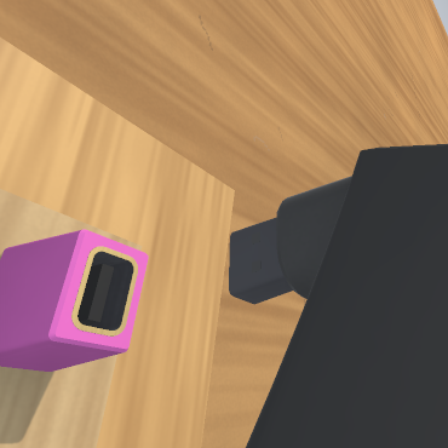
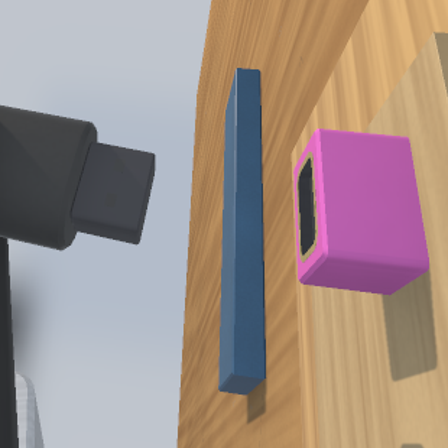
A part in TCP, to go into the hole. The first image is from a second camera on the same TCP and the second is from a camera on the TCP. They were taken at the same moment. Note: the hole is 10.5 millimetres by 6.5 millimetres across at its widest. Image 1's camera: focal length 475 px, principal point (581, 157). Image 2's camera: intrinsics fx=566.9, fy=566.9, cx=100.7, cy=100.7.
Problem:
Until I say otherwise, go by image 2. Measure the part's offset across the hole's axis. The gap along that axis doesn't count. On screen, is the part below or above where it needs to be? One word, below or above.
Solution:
below
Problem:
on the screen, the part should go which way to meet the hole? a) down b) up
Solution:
b
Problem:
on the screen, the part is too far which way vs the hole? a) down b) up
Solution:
a
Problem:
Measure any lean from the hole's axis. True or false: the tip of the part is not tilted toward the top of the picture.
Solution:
True
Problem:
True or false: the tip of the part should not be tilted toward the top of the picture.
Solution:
False
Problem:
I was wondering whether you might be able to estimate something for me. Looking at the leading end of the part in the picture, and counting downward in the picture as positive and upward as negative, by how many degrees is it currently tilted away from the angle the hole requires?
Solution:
+5°
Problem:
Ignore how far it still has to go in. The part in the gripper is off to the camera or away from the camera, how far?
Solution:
To the camera, 1.1 mm.
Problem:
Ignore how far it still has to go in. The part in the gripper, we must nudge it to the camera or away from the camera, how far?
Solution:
Away from the camera, 1.1 mm.
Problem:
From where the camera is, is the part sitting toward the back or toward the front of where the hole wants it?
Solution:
front
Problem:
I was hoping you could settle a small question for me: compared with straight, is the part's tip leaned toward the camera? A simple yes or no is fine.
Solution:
Yes
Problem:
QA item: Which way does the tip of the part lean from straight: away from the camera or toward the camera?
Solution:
The tip leans 3° toward the camera.
